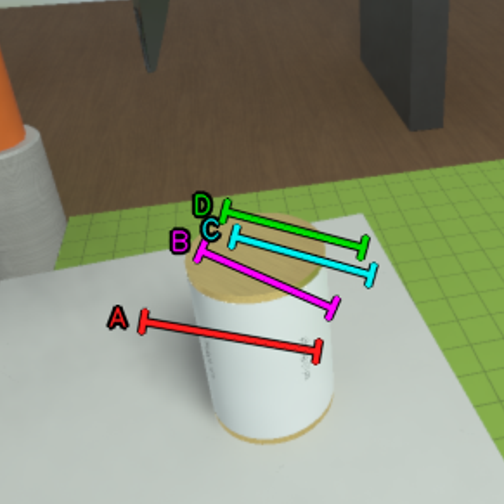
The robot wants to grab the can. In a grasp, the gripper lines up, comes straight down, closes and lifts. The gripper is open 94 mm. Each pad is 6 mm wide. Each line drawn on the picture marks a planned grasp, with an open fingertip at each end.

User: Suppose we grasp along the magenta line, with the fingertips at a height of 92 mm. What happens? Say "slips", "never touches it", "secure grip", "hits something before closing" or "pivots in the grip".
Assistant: secure grip
